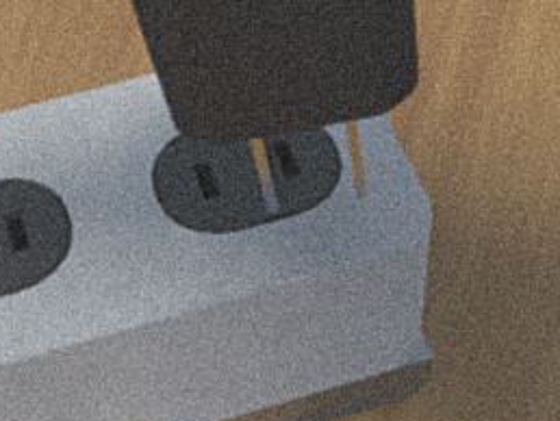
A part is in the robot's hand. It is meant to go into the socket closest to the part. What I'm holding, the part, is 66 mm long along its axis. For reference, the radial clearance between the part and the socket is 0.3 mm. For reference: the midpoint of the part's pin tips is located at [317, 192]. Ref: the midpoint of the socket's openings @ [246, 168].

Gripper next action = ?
Tilt the part's back end 7° right and 3° closer to the camera, pivoting on its tip. Turn it 14° counterclockwise, as seen from its back end. Move the part 10.1 mm left and 8.7 mm farther from the camera. Then slide it straight in.
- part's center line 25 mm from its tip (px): [284, 29]
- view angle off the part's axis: 49°
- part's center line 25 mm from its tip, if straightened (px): [308, 33]
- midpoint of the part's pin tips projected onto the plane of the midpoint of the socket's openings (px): [317, 205]
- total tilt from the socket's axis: 7°
